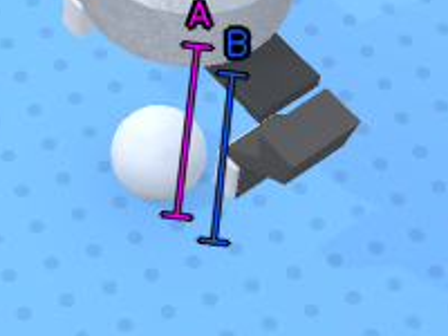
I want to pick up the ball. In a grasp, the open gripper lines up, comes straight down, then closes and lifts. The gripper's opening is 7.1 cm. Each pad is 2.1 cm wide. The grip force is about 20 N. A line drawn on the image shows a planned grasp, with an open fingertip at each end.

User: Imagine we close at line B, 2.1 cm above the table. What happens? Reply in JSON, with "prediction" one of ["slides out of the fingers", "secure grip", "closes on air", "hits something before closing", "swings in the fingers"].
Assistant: {"prediction": "slides out of the fingers"}
